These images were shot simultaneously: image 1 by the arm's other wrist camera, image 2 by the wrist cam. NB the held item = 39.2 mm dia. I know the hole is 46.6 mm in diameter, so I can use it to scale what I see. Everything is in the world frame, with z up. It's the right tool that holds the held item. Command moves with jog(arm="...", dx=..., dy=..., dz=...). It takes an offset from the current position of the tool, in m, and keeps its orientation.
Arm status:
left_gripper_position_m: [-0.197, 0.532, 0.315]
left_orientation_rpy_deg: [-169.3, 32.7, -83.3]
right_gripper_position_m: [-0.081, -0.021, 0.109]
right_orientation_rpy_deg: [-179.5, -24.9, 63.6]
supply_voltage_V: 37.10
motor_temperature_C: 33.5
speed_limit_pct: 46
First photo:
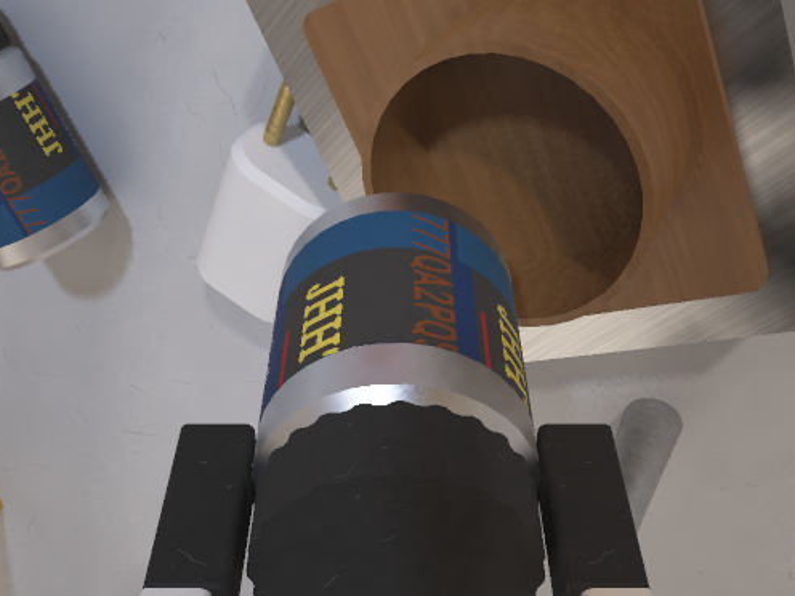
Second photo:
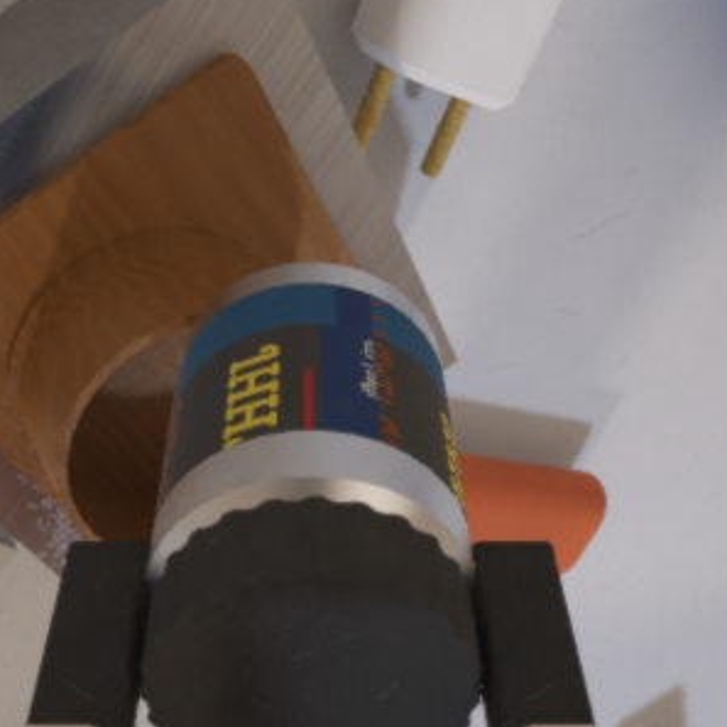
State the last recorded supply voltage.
37.10 V
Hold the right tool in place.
jog(arm="right", dx=0.000, dy=0.000, dz=0.000)
